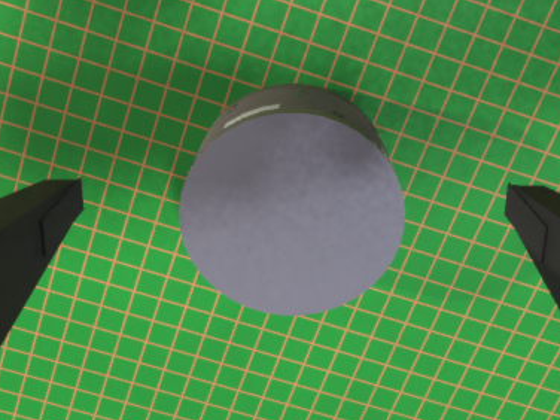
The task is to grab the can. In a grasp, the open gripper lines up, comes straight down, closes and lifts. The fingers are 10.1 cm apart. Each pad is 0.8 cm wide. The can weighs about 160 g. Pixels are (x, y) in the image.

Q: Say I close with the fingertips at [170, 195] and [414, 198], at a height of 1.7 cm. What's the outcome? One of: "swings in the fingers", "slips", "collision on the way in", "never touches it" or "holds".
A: holds
